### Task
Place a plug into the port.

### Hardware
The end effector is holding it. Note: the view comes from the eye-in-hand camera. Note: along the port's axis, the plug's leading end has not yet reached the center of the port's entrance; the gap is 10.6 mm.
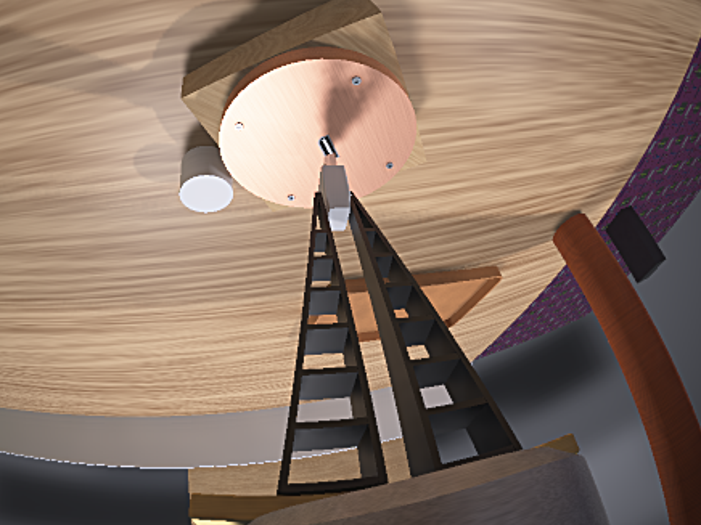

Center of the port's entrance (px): [327, 148]
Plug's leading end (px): [328, 164]
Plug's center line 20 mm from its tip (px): [334, 198]
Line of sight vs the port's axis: 44°
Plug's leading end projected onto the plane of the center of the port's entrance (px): [325, 148]
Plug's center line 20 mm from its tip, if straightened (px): [333, 199]
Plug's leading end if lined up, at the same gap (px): [330, 164]
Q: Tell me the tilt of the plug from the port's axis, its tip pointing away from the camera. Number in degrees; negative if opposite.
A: 2
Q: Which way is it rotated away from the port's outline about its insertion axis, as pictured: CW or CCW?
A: CW
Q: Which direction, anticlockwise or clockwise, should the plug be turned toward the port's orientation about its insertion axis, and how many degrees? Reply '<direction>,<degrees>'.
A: anticlockwise,26
